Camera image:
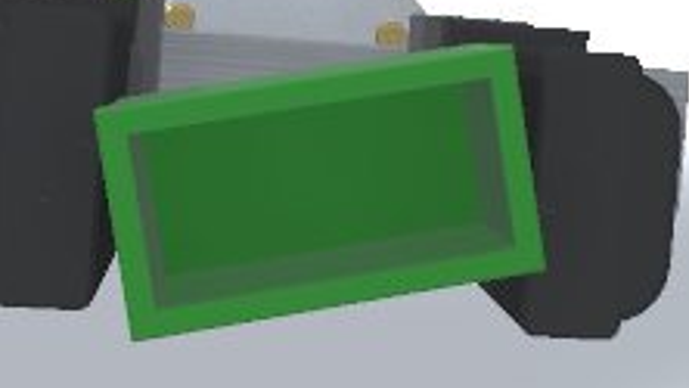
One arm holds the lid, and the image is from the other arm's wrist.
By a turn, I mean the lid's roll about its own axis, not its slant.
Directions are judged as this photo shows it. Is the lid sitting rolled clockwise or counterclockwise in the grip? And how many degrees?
Counterclockwise, 13°
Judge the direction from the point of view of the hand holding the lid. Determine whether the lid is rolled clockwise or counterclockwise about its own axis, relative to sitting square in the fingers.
Clockwise
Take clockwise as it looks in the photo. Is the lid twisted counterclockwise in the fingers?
Yes
